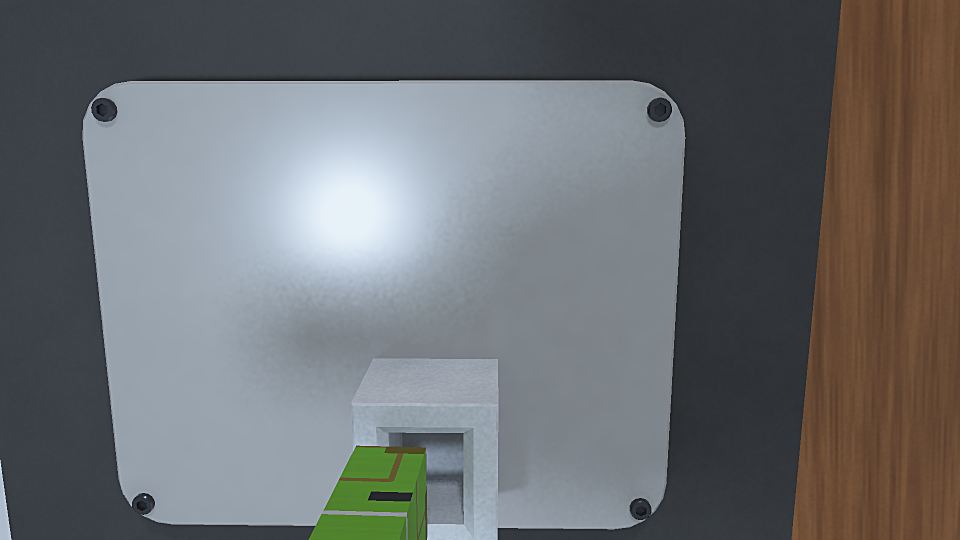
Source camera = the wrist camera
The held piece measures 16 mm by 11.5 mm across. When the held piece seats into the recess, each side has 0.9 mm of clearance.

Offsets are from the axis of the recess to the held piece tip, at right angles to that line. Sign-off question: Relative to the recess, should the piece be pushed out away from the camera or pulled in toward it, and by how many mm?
Out away from the camera, 2 mm
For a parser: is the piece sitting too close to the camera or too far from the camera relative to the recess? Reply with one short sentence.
It is too close to the camera.
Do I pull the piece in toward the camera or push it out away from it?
Push it out away from the camera, 2 mm.
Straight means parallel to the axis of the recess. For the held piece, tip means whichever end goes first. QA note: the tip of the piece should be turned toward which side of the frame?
Left
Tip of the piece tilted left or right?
Right
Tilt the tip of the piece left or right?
Left
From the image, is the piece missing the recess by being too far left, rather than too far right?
Yes
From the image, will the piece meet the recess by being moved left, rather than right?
No
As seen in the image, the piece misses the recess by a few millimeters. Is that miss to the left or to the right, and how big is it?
To the left, 5 mm
